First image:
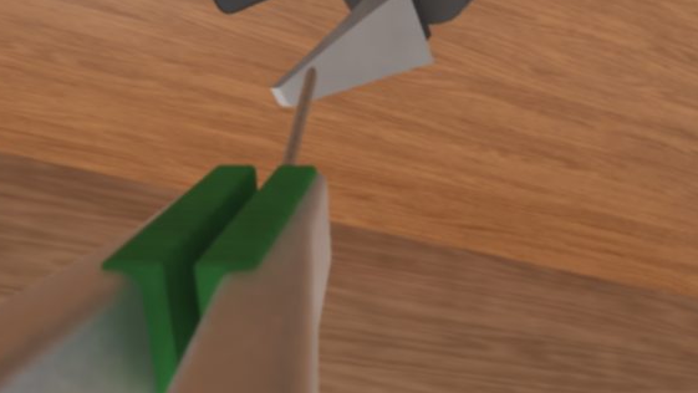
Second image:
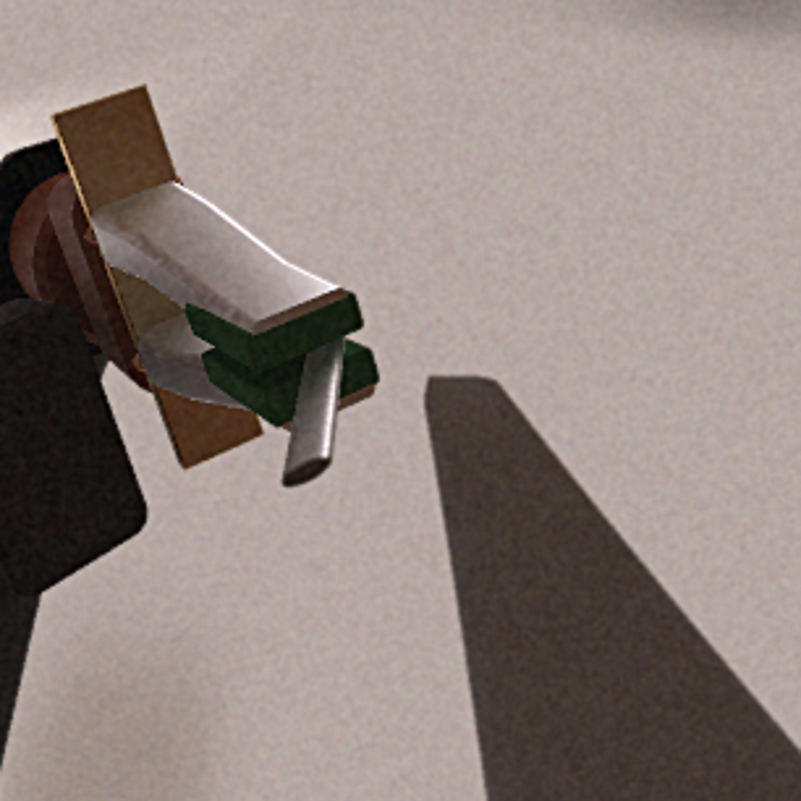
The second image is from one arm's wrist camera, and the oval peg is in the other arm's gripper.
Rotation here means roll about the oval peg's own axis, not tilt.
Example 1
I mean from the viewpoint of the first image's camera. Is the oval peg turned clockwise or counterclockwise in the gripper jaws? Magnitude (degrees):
clockwise, 15°
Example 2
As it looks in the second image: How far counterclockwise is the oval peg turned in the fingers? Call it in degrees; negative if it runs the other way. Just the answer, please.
15
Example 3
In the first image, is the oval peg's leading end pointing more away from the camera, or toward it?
away
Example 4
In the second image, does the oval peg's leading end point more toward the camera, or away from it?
toward
